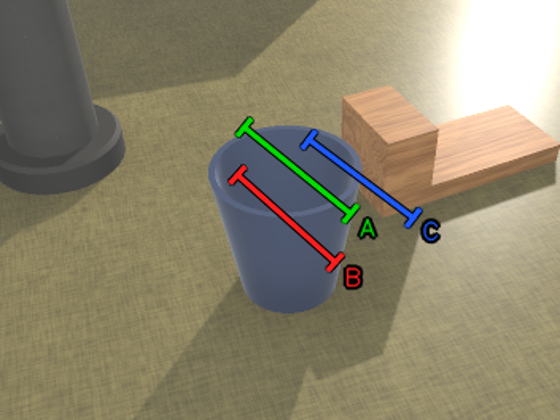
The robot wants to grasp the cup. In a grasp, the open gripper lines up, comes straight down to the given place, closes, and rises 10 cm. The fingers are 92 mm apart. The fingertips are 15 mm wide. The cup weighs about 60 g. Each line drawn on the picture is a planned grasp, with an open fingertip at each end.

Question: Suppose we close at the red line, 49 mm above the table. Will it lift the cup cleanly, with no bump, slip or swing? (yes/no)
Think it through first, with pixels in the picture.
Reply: Open fingertips: [237, 175] and [335, 262]
Way in: clear.
The fingers overlap it by 32 mm from their tips.
Width at the pads: 79 mm
Once gripped, the pads press on it about 5° from head-on.
Weight: about 60 g
Center of mass: [287, 230], 2 mm horizontally from the middle of where it's gripped
The pads can hold that.
Answer: yes
